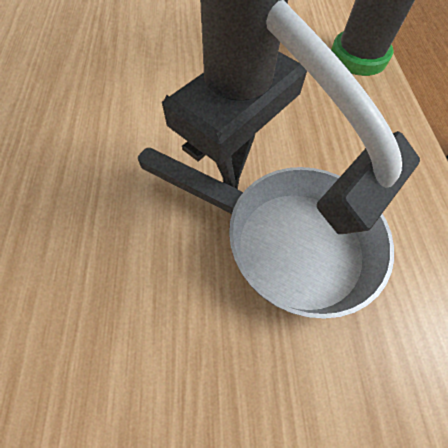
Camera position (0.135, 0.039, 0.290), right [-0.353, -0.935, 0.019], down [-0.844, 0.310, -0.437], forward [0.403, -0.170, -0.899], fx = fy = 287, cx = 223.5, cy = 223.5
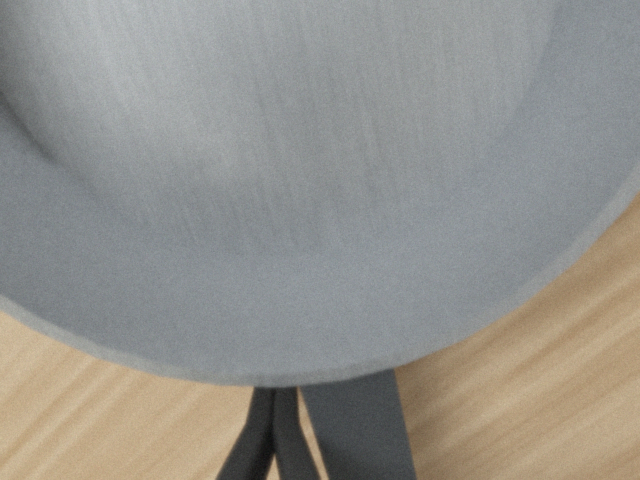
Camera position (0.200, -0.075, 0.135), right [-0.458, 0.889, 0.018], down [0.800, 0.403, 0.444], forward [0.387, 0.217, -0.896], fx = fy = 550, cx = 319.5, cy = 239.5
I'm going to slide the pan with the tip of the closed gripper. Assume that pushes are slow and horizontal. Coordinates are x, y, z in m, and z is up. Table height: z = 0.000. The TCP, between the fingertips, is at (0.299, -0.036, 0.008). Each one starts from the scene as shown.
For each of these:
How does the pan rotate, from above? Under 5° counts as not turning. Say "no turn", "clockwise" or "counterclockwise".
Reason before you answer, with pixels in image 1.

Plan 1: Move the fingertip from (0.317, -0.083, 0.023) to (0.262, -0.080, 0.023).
Center of mass: (295, 240)
Path: (262, 160) to (280, 199)
The line of the push goes through the center of mass.
That leaves almost no lever to turn it.
Answer: no turn

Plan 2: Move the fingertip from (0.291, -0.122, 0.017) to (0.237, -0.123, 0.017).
Center of mass: (295, 240)
Path: (302, 171) to (324, 209)
Looking along the push, its line passes 0.046 m left of the center of mass.
Pushing on the left turns it clockwise.
Answer: clockwise

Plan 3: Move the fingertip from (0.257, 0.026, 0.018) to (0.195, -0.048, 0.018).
Center of mass: (295, 240)
Path: (189, 235) to (280, 265)
Looking along the push, its line passes 0.034 m right of the center of mass.
Pushing on the right turns it counterclockwise.
Answer: counterclockwise
